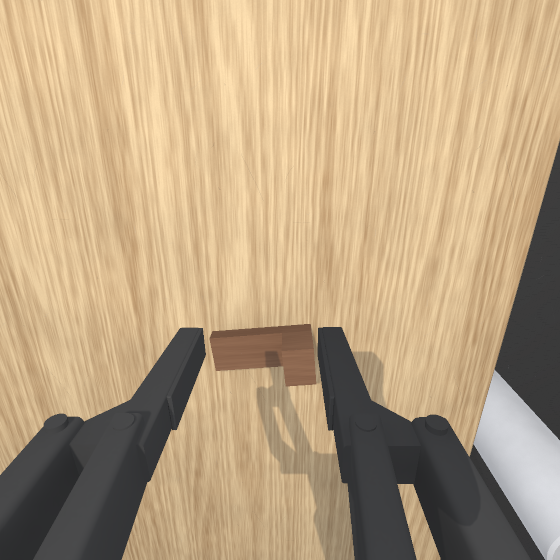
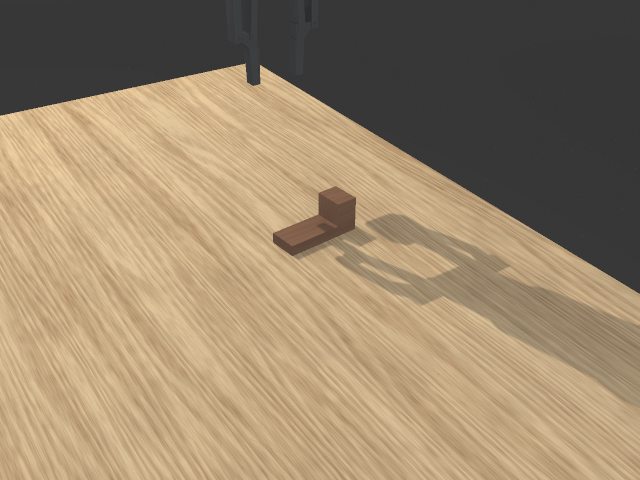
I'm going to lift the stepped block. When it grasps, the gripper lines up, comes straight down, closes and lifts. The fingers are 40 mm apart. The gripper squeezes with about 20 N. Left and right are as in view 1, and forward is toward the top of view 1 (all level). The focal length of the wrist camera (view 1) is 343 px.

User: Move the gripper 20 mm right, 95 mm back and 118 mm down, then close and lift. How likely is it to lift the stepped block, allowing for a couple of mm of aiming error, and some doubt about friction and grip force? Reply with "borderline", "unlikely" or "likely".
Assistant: likely
